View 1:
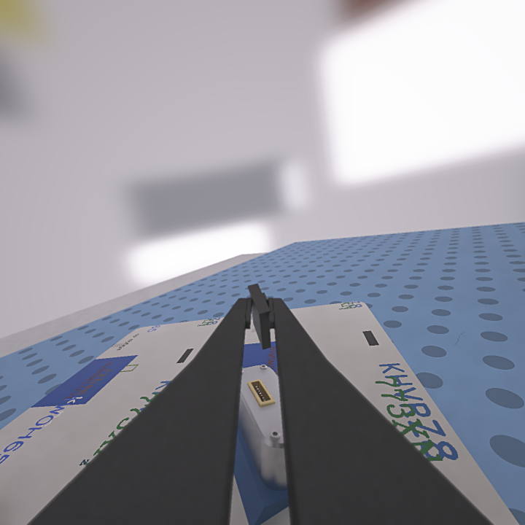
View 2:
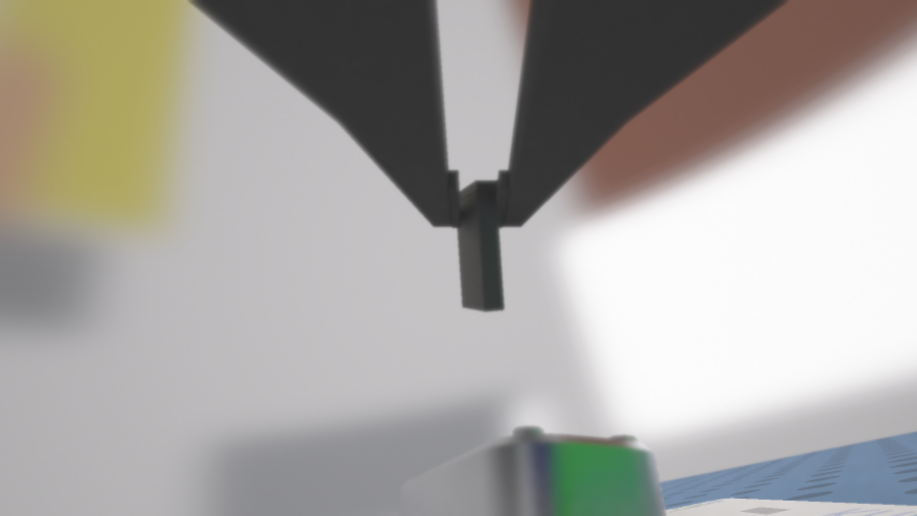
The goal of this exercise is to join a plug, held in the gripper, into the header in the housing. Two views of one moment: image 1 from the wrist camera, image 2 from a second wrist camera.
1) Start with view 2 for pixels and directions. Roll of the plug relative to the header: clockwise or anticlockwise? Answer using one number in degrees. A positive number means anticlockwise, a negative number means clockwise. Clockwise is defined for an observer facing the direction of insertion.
-5
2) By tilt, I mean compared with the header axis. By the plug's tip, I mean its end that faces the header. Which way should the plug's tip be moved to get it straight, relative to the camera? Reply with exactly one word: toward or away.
toward
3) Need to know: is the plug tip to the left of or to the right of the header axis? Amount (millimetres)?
right, 0.8 mm
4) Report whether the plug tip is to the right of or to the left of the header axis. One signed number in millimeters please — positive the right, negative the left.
0.8
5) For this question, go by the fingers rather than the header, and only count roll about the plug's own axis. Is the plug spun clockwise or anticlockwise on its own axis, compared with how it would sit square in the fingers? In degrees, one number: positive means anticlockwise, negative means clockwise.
17
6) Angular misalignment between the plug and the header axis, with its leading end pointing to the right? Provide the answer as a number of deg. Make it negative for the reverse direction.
3
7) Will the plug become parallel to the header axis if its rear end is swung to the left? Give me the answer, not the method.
no
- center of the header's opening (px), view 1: (260, 390)
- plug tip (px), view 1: (261, 335)
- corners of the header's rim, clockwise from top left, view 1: (250, 382), (258, 380), (271, 399), (262, 402)
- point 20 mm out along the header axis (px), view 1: (260, 354)
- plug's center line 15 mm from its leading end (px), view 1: (260, 315)
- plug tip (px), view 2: (481, 309)
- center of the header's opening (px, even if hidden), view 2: (480, 462)
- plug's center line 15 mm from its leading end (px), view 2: (477, 241)
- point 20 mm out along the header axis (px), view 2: (479, 360)
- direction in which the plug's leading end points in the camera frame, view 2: [0.06, 1.00, -0.03]
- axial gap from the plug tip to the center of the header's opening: 31.3 mm
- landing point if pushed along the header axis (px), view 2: (484, 461)
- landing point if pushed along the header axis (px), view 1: (261, 392)
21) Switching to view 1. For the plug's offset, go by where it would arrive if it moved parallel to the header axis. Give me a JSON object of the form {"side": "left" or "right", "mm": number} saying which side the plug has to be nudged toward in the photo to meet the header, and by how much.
{"side": "left", "mm": 0.7}
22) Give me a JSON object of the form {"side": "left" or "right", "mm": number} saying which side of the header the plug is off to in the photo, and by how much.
{"side": "right", "mm": 0.7}
